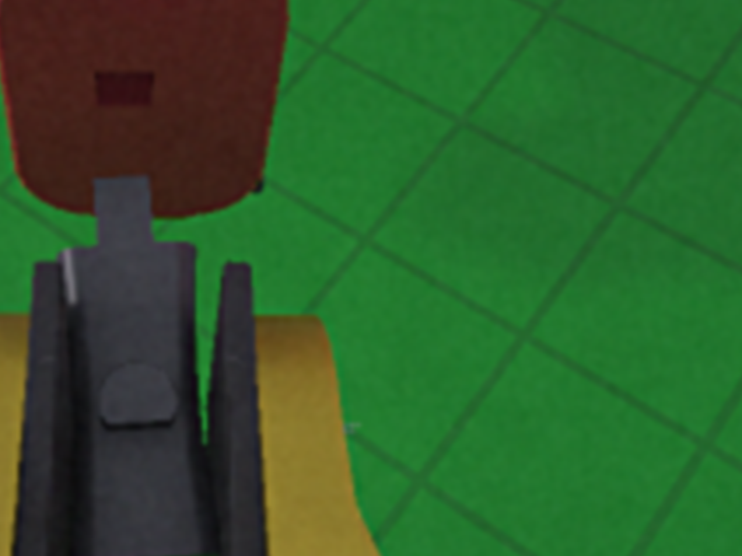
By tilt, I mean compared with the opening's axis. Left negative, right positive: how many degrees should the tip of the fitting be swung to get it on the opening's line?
5°

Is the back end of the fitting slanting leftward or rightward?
It slants rightward.

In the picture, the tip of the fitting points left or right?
left

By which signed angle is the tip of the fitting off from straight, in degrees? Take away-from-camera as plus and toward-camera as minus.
-11°

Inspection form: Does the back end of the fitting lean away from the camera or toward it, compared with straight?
The back end leans 11° away from the camera.

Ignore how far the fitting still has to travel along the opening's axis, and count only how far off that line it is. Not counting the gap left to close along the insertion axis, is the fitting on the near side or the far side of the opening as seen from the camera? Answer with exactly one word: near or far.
near

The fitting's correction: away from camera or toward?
Away from the camera.
